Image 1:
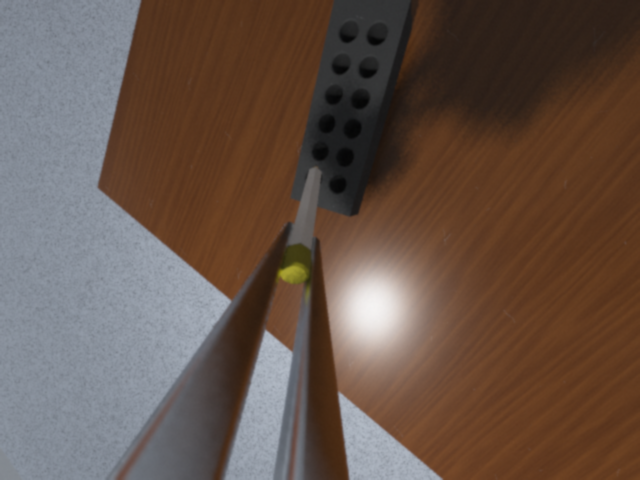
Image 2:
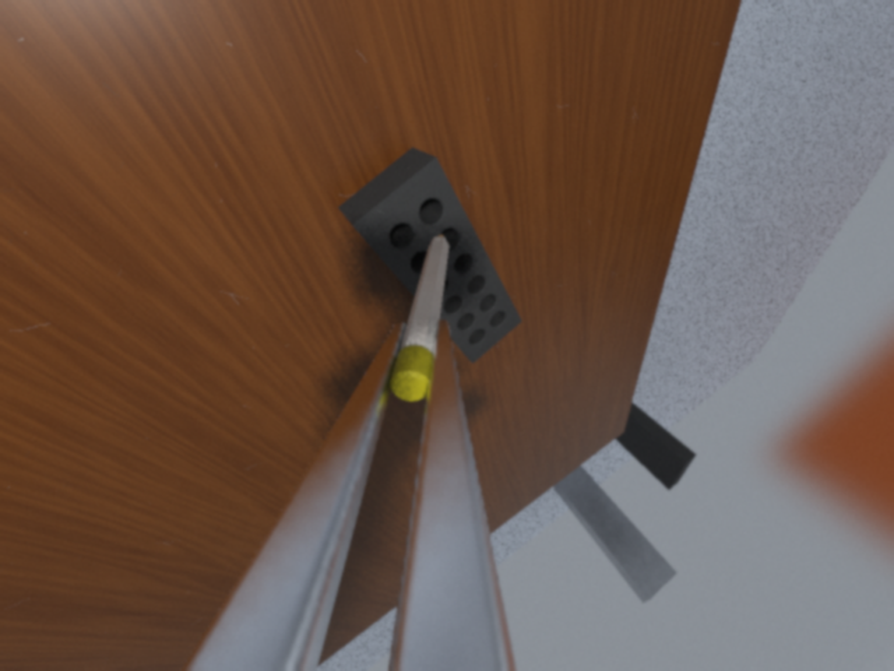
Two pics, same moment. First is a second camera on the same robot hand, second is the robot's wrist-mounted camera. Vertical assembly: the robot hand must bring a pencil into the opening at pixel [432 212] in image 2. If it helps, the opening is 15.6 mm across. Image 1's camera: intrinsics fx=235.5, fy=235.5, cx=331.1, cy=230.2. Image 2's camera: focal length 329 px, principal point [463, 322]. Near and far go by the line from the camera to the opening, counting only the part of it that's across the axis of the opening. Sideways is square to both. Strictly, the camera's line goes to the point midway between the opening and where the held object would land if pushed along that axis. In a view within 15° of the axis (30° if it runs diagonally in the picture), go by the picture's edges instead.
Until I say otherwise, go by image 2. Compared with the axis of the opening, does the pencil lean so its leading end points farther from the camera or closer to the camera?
farther
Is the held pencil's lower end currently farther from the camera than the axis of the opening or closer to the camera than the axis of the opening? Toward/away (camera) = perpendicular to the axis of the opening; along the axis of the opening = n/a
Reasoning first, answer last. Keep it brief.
Image 2: leading end at [441, 234], opening at [432, 212]
Image 1: leading end at [316, 166], opening at [313, 177]
Let g be the gap along the axis, d the offset away from image 2's camera, and s the offset downward in image 2
s ≈ 7.5 mm
In image 2 it looks 11.5 mm out along the axis: 0.5 g + 0.86 d - 0.03 s = 11.5
In image 1 it looks -9.6 mm across the axis (down is positive): -0.96 d - 0.28 s = -9.6
Solving: g = 10.0 mm, d = 7.8 mm
Answer: farther
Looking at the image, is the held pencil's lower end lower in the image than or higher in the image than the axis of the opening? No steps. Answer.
lower
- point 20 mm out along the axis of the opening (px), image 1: [303, 175]
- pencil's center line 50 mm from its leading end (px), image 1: [311, 189]
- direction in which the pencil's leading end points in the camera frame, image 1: [0.01, -0.53, 0.85]
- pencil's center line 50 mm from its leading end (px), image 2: [434, 267]
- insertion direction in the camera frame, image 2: [-0.49, -0.53, 0.69]
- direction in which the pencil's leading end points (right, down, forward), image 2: [0.01, -0.53, 0.85]
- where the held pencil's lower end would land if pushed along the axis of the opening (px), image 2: [434, 229]
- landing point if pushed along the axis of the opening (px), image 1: [320, 167]
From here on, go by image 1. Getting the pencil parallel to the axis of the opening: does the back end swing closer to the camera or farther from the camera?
farther
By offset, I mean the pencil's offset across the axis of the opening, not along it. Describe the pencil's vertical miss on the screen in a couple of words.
Too far up
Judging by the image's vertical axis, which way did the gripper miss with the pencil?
Up
